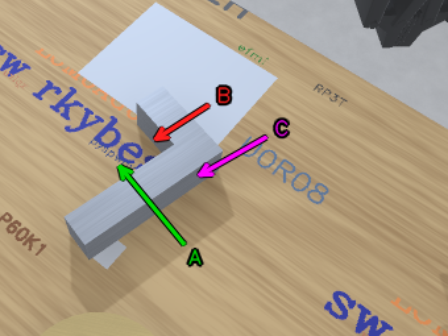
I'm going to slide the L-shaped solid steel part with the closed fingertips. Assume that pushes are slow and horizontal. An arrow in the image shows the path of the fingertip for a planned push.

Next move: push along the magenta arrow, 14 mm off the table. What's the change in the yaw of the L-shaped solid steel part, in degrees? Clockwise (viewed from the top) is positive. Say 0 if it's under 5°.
19
